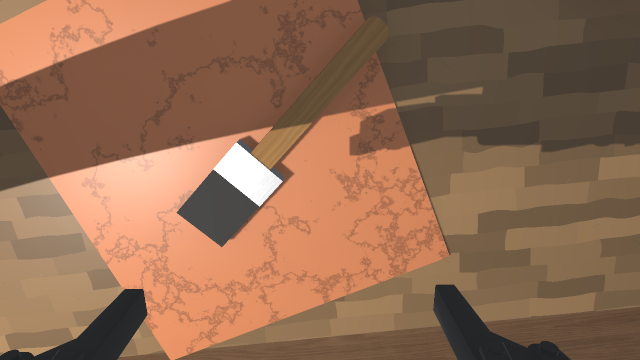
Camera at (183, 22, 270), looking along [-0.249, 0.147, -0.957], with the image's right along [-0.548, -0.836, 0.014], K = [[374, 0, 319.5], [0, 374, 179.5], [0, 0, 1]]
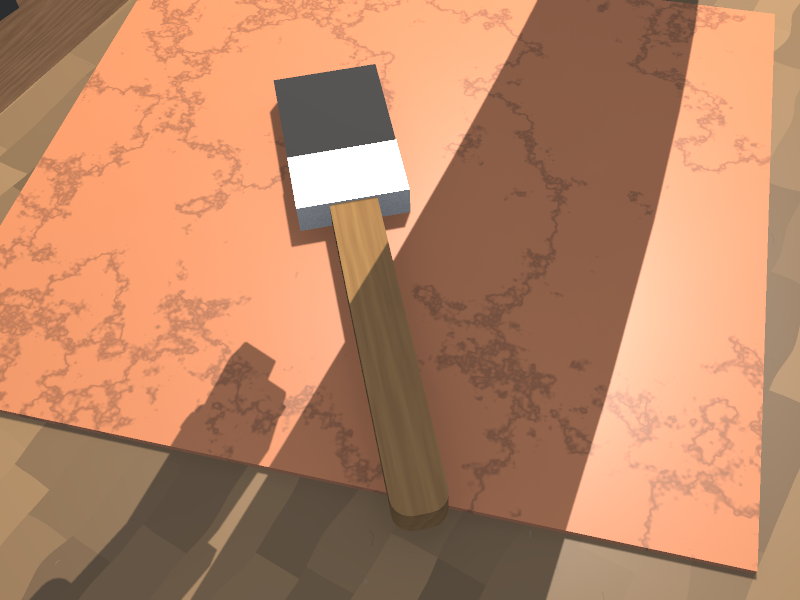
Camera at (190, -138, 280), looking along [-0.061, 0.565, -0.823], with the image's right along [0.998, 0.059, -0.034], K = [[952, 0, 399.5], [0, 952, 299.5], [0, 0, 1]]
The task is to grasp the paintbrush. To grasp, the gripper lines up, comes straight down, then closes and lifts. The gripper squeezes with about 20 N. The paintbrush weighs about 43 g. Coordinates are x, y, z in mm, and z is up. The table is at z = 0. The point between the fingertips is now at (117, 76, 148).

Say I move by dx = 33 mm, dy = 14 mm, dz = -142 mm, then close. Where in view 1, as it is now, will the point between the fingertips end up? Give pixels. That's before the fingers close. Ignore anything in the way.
(261, 159)

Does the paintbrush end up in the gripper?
Yes.

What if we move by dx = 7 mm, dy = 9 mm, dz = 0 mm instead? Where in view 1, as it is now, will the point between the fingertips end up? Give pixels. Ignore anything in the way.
(260, 299)

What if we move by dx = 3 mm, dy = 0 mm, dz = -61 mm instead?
(294, 228)
